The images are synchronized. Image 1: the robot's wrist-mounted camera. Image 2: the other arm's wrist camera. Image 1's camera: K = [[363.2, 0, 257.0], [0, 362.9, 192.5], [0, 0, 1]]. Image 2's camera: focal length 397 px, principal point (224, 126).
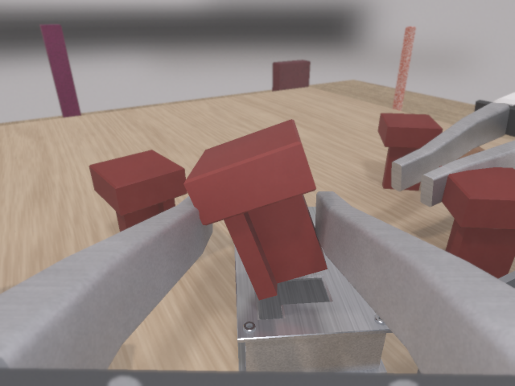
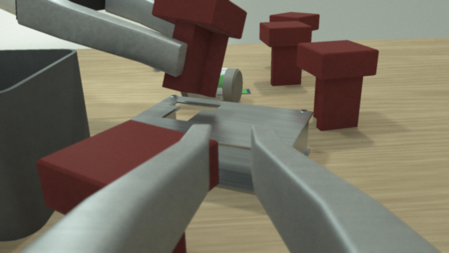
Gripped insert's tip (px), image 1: (292, 269)
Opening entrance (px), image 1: (291, 289)
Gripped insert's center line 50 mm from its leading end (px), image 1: (256, 177)
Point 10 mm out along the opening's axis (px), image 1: (292, 274)
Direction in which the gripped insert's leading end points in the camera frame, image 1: [0.34, 0.88, 0.34]
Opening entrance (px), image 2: (186, 110)
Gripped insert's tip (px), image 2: (184, 91)
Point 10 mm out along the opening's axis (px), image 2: (186, 97)
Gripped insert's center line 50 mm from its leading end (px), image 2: (199, 20)
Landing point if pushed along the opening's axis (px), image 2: (185, 109)
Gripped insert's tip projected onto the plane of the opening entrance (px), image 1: (291, 291)
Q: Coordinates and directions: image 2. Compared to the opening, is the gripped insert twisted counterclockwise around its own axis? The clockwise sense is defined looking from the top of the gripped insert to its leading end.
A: No
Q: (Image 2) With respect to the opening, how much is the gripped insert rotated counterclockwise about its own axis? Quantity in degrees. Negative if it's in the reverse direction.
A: -5
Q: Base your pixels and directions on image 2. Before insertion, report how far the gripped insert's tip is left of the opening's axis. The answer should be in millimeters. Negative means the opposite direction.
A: 1
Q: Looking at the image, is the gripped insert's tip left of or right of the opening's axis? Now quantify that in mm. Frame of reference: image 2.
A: Left, 1 mm
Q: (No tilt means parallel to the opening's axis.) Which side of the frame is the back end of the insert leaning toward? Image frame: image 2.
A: Right
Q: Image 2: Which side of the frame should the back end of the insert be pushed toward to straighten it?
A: Left
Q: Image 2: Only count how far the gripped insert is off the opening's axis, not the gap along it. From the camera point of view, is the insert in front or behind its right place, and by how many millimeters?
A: Behind, 1 mm
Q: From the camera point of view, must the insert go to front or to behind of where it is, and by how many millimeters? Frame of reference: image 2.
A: To front, 1 mm
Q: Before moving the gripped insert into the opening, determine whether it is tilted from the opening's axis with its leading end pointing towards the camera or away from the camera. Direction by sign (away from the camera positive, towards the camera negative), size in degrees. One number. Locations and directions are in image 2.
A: -14
